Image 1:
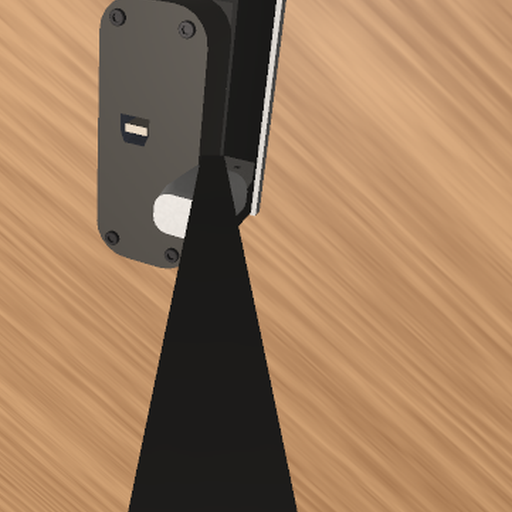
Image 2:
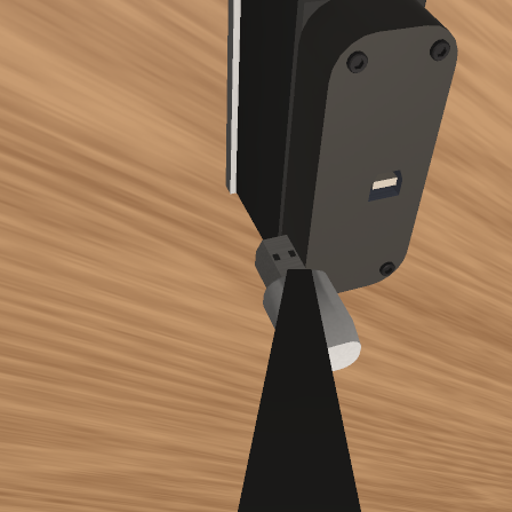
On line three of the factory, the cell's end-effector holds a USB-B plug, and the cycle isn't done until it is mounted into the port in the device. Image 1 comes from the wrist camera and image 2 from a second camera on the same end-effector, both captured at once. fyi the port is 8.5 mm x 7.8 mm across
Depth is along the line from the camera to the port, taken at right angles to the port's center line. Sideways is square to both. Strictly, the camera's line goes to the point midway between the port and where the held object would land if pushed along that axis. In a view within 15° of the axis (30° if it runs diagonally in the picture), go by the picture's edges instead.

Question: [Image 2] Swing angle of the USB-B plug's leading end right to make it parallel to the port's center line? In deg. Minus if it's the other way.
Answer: -1

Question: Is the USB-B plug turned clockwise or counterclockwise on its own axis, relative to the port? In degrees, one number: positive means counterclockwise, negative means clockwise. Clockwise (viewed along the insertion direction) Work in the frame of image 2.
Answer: 0

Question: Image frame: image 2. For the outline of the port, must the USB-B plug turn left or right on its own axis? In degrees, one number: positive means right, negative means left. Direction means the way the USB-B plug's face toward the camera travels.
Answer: 0

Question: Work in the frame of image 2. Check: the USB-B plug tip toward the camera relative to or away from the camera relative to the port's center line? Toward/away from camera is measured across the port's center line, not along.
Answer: Toward

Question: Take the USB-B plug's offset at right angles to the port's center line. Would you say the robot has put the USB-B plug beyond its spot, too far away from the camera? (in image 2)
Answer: No

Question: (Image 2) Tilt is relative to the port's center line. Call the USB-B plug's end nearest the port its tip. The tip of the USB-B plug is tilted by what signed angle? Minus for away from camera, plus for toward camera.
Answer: +3°

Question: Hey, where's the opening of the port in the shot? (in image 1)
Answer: x=134, y=130

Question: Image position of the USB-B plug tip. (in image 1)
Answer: x=237, y=173

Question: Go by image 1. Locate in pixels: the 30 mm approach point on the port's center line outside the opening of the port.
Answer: x=71, y=166

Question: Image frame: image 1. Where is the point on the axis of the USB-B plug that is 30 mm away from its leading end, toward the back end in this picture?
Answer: x=182, y=216

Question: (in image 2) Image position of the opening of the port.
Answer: x=386, y=185

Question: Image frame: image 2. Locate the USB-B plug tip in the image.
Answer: x=272, y=248

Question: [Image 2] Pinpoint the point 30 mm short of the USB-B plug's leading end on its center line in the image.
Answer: x=330, y=355

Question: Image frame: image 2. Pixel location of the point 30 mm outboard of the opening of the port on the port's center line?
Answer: x=450, y=269

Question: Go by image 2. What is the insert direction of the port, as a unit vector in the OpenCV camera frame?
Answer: [-0.39, -0.71, 0.58]

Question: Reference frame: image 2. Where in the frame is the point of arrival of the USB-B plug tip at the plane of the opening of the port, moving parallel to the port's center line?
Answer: x=252, y=213

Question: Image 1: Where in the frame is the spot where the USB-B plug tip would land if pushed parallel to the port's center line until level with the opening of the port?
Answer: x=254, y=157

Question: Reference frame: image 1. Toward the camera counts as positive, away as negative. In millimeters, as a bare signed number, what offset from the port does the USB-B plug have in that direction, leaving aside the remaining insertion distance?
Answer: 24.6

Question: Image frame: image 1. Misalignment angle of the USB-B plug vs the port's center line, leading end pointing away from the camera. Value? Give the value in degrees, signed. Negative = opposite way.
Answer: 2

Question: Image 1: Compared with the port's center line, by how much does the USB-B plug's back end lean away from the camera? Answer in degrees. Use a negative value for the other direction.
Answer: -2
